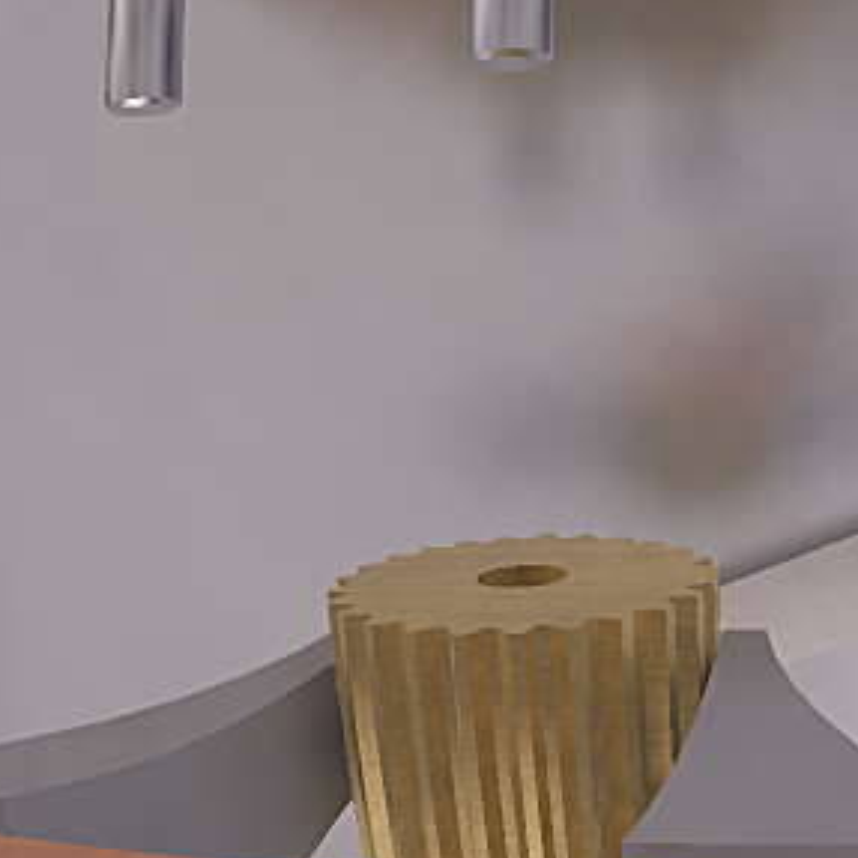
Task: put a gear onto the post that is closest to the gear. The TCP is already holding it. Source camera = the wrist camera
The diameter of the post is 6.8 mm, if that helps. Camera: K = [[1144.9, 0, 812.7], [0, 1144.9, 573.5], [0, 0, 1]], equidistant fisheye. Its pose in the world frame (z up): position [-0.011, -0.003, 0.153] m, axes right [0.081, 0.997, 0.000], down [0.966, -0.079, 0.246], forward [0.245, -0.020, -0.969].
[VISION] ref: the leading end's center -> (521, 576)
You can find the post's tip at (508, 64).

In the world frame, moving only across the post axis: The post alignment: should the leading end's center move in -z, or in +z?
-z

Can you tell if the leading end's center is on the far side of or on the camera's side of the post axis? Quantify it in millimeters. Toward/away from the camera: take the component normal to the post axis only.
2.9 mm to the camera's side

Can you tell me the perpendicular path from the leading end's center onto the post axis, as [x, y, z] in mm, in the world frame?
[-0.1, -0.8, -2.8]

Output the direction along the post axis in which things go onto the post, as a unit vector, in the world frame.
[-1.00, 0.08, 0.00]

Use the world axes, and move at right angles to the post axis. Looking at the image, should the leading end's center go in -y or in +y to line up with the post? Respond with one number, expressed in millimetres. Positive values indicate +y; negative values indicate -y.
-0.8

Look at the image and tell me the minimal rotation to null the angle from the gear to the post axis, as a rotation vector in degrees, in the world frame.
[0, 0, 0]

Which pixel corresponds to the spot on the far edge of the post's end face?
(508, 71)

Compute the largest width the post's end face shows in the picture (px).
74

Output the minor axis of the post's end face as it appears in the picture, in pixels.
14

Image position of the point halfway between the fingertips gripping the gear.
(551, 688)

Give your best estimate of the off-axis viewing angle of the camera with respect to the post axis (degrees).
78.6

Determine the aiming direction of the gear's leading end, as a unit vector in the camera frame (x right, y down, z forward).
[0.00, -0.97, -0.25]

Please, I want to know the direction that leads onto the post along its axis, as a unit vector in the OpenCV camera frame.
[0.00, -0.97, -0.25]

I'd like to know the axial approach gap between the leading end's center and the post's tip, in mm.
39.0

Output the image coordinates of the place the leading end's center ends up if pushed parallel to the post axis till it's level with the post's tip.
(508, 56)

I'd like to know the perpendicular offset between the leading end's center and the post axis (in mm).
2.9
